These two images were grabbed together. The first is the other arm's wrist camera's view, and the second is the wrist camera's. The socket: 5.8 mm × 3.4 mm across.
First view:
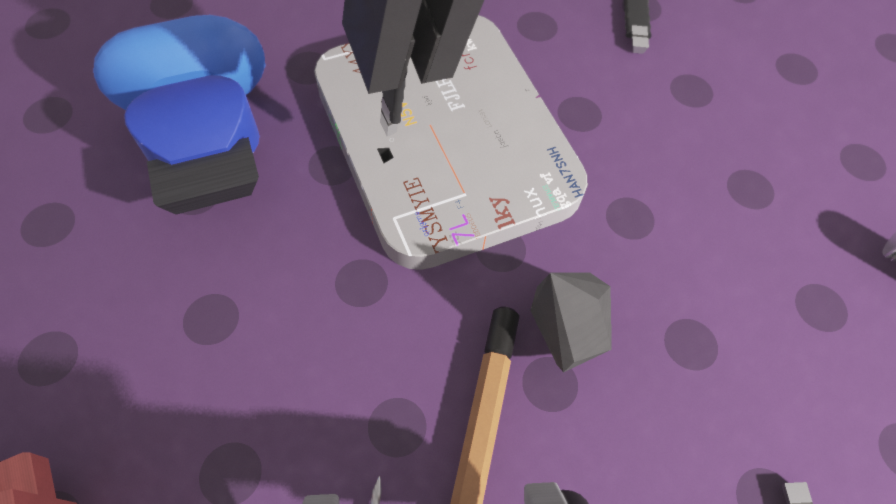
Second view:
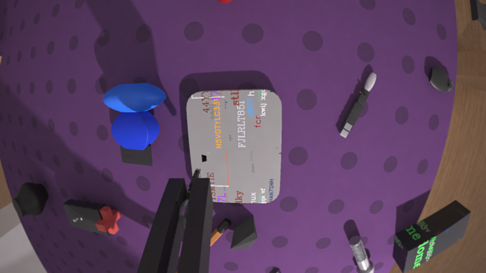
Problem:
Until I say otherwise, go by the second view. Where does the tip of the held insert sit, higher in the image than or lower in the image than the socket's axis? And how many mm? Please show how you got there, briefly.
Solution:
Leading end at (199, 171), socket at (204, 158)
Gap along the axis ≈ 15.8 mm
Pushed straight in, it lands at (205, 162)
Its miss has a component of 4.6 px toward the bottom of the picture
Scale that way ≈ 1.32 px/mm
Offset = 4.6 / 1.32 = 3.5 mm
=> Lower, 3.5 mm
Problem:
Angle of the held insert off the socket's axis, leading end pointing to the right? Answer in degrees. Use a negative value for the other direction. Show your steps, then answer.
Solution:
Leading end at (199, 171)
50 mm back along its center line: (183, 217)
If it were straight, that would be at (170, 216)
The difference has a component of 13.2 px to the right
At about 2.11 px/mm, that's 13.2 / 2.11 = 6.3 mm
Its rear end leans asin(6.3 / 50) = 7° that way, so its leading end points to the left
=> -7
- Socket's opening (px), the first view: (385, 154)
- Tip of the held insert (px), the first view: (388, 128)
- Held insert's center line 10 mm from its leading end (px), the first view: (391, 103)
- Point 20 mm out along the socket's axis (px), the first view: (382, 109)
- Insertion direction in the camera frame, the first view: [-0.04, 0.46, 0.89]
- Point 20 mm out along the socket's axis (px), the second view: (196, 169)
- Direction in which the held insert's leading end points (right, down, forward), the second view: [-0.05, -0.25, 0.97]
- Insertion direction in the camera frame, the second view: [0.08, -0.25, 0.97]
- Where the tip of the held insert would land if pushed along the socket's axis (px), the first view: (391, 162)
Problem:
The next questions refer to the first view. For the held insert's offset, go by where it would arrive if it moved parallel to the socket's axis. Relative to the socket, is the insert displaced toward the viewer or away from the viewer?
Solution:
Toward the viewer
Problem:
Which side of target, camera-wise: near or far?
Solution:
Near.
